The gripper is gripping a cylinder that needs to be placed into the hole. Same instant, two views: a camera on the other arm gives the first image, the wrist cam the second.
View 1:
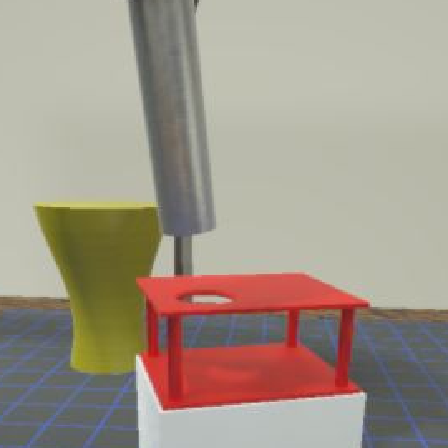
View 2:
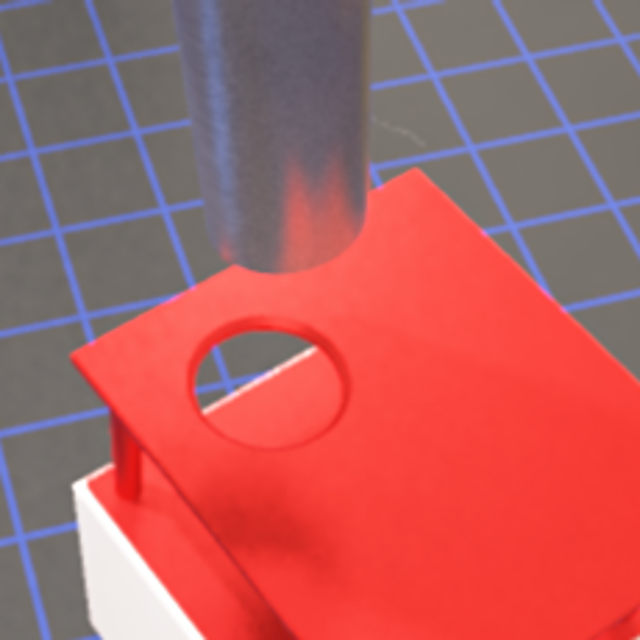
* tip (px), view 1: (188,228)
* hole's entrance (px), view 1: (205,296)
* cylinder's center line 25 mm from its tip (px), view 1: (179,153)
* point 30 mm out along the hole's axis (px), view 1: (205,210)
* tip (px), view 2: (287,215)
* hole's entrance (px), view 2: (268,381)
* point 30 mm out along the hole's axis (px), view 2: (294,214)
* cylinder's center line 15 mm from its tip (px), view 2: (279,105)
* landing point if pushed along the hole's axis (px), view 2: (268,344)
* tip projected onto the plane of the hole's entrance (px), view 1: (189,295)

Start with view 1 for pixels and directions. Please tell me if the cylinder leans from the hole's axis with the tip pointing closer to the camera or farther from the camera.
farther

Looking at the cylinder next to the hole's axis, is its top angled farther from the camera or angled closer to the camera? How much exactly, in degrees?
8° closer

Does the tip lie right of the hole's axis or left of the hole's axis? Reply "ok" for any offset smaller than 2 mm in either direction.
left

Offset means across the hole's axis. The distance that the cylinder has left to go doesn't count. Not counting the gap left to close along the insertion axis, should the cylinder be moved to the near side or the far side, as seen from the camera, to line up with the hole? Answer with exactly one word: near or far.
near

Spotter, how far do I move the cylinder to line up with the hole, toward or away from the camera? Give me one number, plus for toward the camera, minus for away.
+2.6 mm

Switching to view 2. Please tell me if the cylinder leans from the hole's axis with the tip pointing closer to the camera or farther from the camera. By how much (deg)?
1° closer
